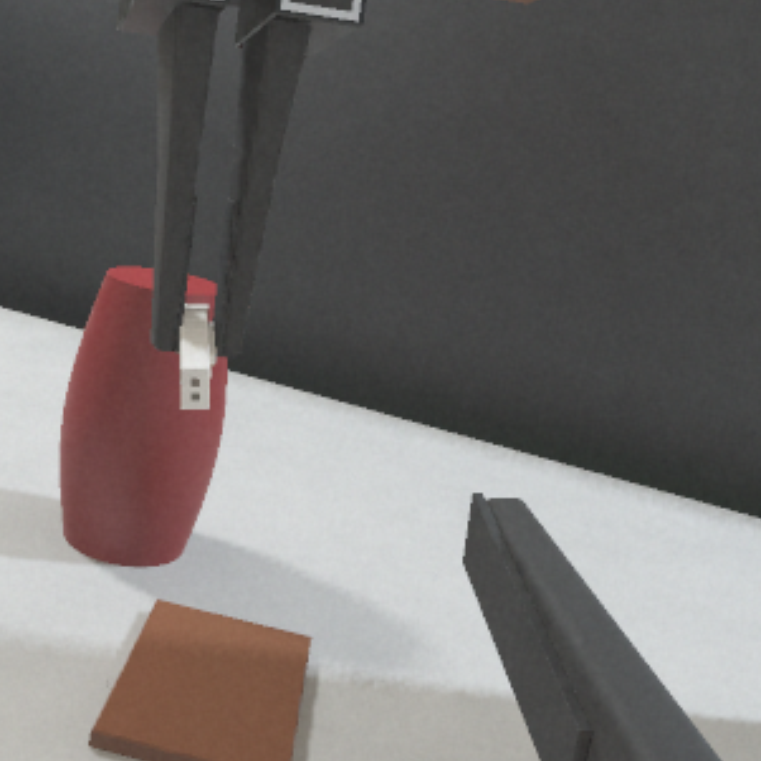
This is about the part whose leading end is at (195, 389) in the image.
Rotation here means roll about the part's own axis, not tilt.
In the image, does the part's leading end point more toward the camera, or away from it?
toward
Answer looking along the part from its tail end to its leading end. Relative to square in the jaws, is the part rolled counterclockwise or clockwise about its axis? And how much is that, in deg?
clockwise, 8.3°
